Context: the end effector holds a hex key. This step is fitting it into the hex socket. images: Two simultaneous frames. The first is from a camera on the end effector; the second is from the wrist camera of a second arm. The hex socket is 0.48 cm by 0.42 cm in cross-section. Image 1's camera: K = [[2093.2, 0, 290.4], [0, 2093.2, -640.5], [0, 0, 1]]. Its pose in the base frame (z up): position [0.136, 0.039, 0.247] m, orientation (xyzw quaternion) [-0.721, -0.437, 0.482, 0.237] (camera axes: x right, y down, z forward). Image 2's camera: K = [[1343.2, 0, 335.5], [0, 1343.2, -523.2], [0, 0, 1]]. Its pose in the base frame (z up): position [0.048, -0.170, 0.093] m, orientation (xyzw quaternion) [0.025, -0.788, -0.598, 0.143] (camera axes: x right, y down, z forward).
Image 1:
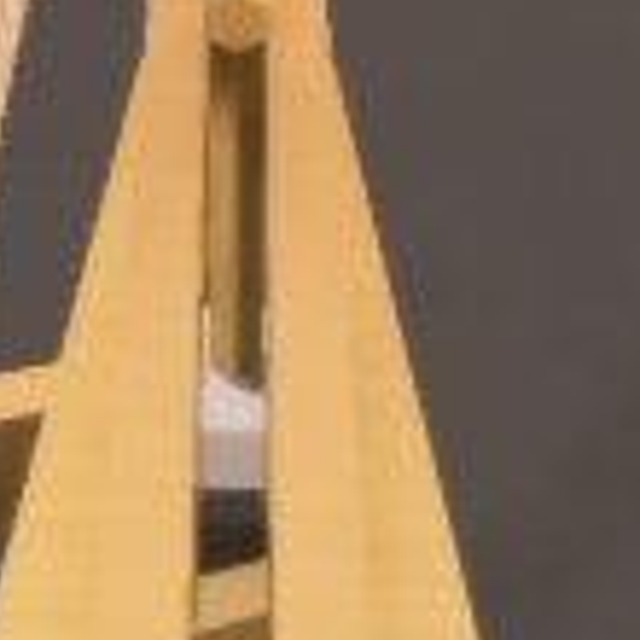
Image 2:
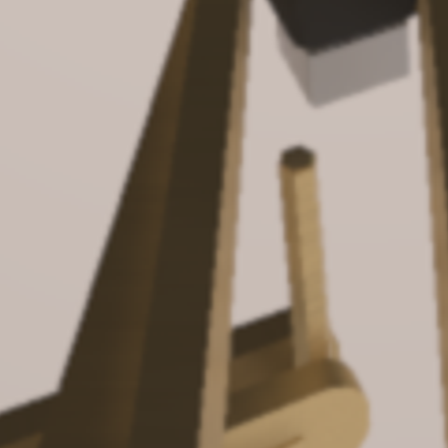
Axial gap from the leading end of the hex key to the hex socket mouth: 8.7 mm
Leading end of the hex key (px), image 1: (234, 359)
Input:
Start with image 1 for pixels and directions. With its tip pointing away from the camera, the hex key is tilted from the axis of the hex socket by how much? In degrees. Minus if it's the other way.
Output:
0
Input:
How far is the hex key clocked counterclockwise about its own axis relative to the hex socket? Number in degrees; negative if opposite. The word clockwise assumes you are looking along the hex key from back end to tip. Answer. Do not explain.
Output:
-2
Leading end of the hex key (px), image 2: (296, 157)
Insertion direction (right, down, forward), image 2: [-0.06, -0.96, -0.28]
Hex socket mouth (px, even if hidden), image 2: (343, 59)
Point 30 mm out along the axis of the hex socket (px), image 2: (357, 279)
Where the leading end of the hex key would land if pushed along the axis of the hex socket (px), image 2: (291, 90)
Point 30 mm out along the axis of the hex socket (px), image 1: (264, 73)
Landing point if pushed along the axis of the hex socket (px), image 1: (232, 441)
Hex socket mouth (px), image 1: (253, 367)
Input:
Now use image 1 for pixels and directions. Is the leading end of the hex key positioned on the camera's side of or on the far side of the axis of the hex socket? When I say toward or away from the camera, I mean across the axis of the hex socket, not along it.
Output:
Camera's side
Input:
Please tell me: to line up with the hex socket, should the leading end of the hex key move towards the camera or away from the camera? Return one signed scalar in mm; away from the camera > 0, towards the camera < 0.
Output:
6.8
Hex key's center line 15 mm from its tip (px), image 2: (306, 270)
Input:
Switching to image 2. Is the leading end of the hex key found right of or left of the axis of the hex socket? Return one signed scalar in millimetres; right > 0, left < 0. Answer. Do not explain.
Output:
-5.7
